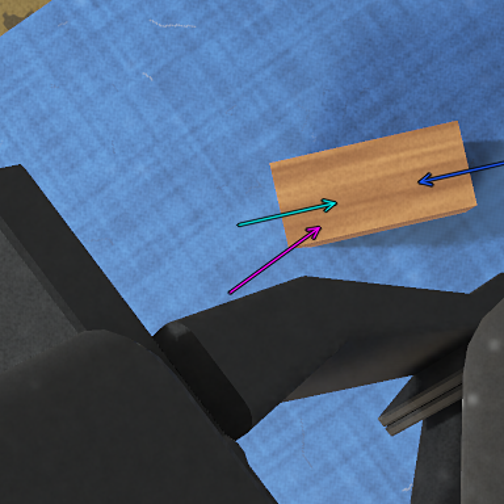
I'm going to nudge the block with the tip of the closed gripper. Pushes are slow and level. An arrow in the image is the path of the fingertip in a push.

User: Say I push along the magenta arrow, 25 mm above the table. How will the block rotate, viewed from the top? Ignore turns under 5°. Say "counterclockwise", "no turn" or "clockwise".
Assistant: no turn
